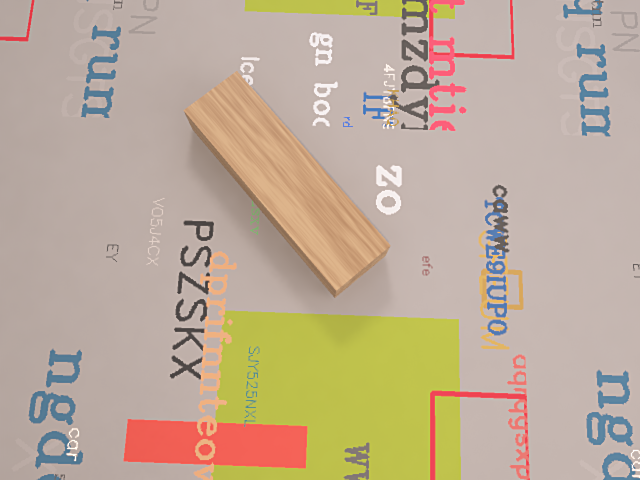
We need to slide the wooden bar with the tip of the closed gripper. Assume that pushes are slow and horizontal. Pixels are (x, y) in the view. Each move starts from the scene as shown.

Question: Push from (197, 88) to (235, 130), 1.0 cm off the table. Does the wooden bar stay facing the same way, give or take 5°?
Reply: Yes

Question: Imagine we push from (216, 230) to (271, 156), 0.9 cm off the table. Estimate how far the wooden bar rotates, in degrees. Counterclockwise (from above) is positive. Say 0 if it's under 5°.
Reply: -27

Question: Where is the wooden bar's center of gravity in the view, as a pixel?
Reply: (285, 184)
